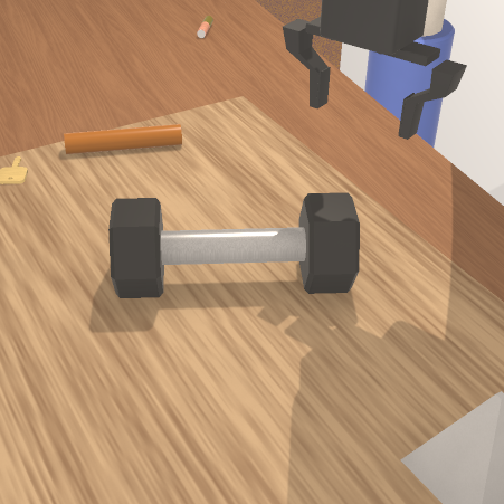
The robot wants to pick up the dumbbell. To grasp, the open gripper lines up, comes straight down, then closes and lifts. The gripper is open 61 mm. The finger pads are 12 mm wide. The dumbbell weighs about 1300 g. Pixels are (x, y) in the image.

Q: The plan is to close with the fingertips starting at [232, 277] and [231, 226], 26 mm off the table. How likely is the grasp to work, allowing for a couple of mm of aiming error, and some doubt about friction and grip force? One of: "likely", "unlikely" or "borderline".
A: likely
